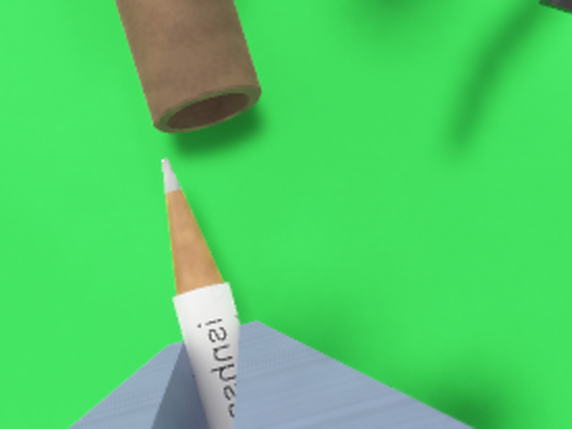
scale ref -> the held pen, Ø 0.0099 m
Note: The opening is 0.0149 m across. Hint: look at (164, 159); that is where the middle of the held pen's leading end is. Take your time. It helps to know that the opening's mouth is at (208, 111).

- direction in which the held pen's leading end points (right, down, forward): [-0.26, -0.96, -0.02]
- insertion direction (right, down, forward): [-0.30, -0.95, -0.02]
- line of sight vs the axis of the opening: 74°
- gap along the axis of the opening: 6 mm
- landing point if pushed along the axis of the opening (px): (154, 125)
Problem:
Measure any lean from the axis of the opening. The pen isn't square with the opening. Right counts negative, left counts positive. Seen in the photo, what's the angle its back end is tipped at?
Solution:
2°
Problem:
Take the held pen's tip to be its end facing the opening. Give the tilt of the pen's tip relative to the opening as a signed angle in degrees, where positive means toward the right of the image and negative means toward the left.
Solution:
+2°
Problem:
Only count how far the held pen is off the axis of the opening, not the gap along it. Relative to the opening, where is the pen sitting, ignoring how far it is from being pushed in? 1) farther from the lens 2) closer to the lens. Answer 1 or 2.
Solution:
2
